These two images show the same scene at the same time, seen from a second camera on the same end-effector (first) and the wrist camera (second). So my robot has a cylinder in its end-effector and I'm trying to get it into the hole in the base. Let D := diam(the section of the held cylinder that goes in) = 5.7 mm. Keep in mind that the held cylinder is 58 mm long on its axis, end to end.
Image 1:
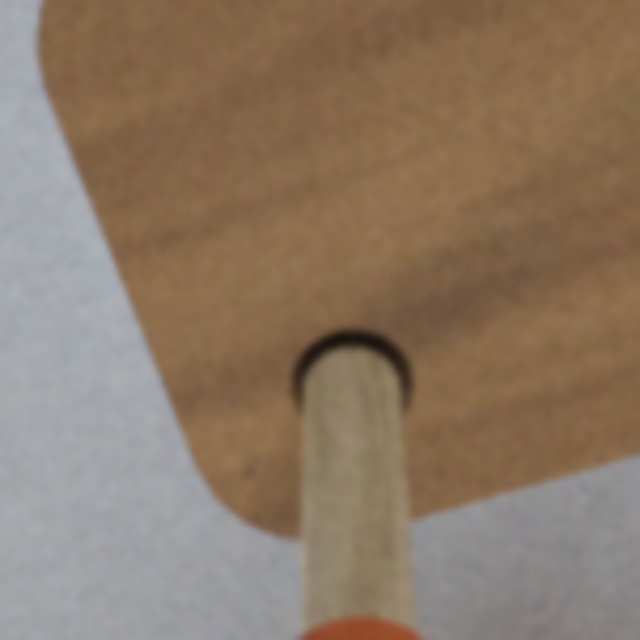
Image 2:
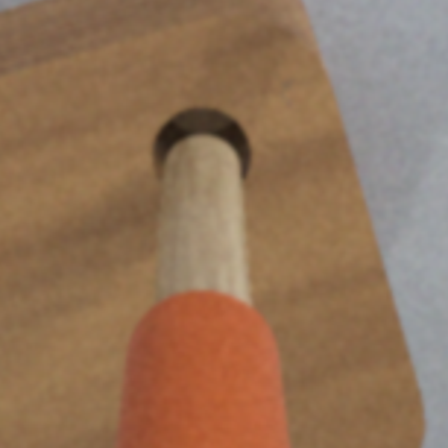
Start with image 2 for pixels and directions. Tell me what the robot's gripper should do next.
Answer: It's lined up and straight, so guide it straight in.
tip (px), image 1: (351, 389)
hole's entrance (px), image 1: (352, 386)
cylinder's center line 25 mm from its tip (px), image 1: (358, 595)
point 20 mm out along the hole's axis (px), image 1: (358, 541)
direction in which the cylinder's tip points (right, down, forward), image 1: [0.09, -0.46, 0.88]
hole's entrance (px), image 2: (201, 155)
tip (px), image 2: (202, 170)
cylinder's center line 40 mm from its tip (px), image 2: (202, 416)
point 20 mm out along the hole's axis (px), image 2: (199, 246)
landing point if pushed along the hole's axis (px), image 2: (202, 163)
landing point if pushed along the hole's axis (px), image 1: (351, 376)
